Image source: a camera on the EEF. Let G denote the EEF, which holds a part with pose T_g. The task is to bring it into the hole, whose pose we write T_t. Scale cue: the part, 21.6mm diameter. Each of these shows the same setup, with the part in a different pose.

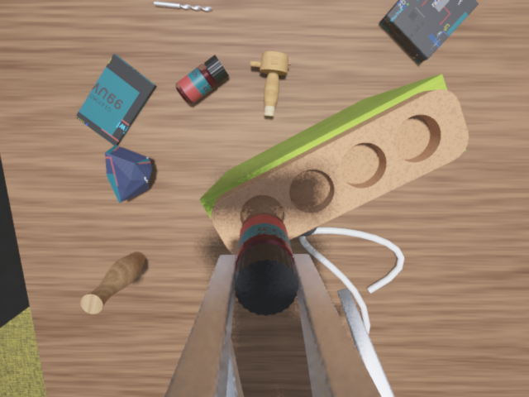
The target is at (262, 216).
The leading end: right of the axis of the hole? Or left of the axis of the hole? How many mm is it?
0.0 mm
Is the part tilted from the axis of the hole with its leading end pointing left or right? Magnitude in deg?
0.0°
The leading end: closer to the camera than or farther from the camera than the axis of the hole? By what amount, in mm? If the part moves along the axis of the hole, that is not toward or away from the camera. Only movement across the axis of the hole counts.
0.0 mm
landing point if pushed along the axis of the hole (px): (262, 216)
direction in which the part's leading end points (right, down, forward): [-0.03, -0.29, 0.96]

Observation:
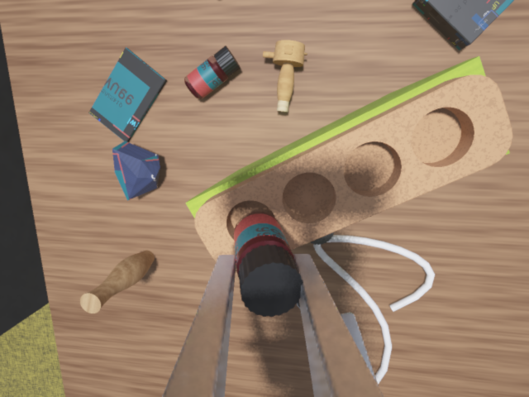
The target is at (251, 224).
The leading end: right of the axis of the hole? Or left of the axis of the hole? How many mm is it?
right, 3.5 mm
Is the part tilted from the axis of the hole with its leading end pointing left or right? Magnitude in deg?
left, 13.3°
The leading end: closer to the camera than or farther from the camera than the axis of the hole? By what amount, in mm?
farther, 1.4 mm
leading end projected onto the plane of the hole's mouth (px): (257, 229)
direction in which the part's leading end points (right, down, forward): [-0.14, -0.32, 0.94]

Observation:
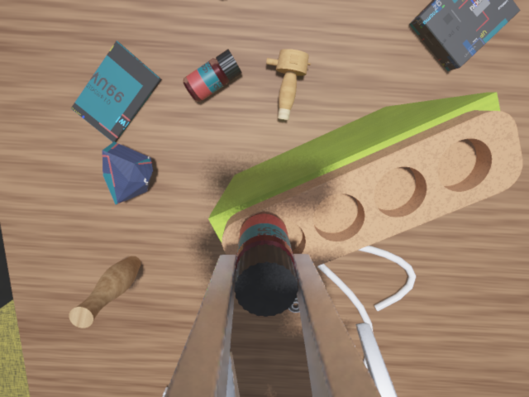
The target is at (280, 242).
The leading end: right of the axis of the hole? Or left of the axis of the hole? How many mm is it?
left, 7.4 mm
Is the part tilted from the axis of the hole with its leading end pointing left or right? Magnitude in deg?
0.0°
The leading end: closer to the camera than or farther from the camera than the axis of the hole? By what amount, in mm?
closer, 6.6 mm
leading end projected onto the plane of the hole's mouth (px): (263, 231)
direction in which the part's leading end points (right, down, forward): [-0.02, -0.31, 0.95]

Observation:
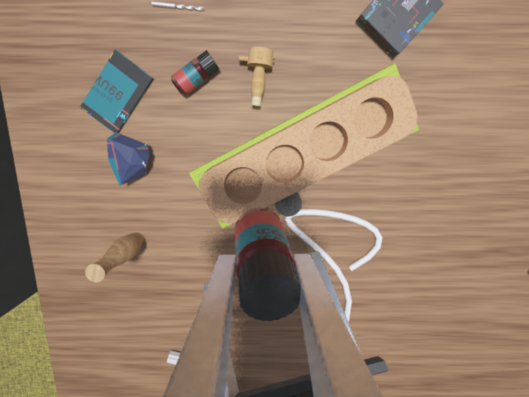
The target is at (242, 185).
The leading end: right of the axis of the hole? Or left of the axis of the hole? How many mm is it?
right, 9.3 mm
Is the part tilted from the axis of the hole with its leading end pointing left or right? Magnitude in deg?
left, 5.0°
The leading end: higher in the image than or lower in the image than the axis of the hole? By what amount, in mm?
lower, 5.9 mm
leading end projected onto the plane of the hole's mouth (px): (257, 194)
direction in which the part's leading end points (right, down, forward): [-0.11, -0.44, 0.89]

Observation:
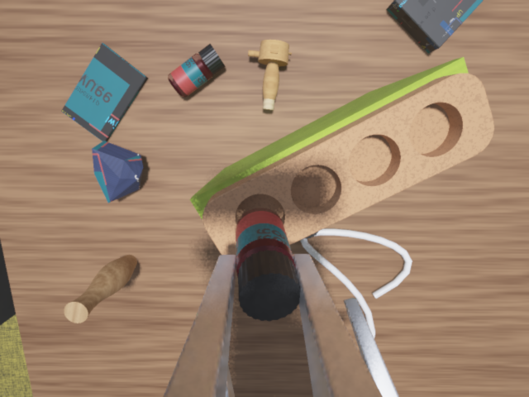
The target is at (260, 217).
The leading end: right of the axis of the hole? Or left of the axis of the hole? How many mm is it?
left, 0.6 mm
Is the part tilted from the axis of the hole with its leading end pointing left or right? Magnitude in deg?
left, 3.9°
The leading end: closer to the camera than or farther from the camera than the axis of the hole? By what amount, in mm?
farther, 2.0 mm
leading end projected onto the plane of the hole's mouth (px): (259, 221)
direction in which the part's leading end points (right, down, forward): [-0.10, -0.43, 0.90]

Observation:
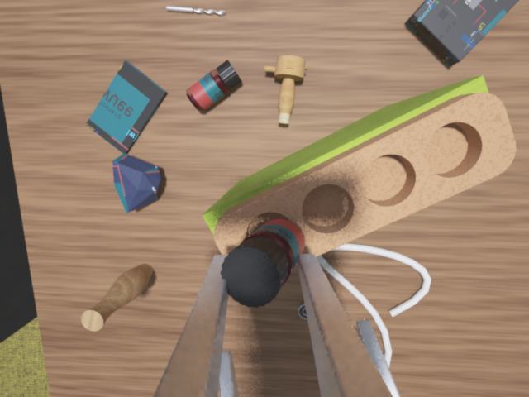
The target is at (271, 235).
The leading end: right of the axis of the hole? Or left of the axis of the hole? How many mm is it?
right, 5.5 mm
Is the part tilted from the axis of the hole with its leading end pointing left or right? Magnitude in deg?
right, 15.3°
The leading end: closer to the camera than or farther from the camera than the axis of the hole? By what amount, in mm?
farther, 0.4 mm
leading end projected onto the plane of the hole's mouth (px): (282, 236)
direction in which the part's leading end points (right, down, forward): [0.30, -0.14, 0.94]

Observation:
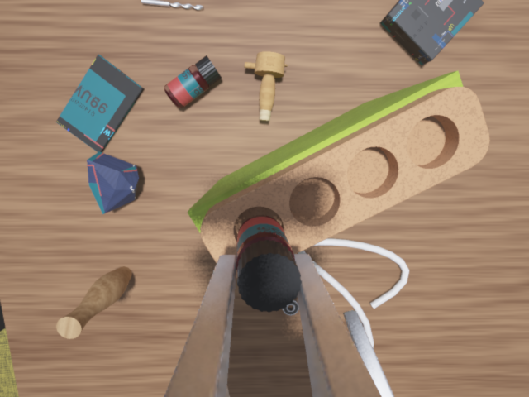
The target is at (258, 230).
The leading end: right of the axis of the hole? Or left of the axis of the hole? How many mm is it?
right, 0.6 mm
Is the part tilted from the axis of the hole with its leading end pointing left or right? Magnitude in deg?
left, 2.1°
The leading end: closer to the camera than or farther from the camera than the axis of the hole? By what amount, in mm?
farther, 1.8 mm
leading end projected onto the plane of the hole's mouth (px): (260, 234)
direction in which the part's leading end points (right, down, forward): [-0.08, -0.21, 0.97]

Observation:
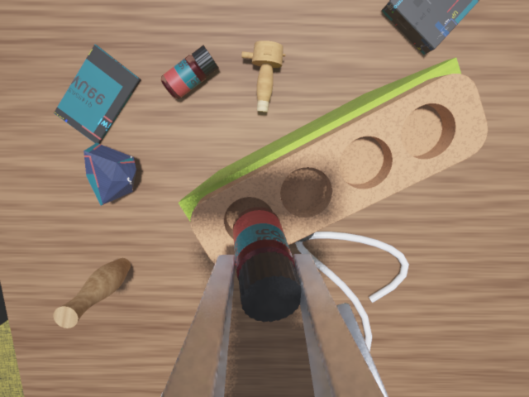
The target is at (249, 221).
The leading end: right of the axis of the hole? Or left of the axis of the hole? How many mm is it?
right, 3.2 mm
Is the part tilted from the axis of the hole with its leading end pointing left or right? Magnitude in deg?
left, 7.2°
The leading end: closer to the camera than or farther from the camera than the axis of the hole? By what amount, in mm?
farther, 0.6 mm
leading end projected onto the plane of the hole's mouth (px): (256, 222)
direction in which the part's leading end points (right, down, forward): [-0.14, -0.46, 0.87]
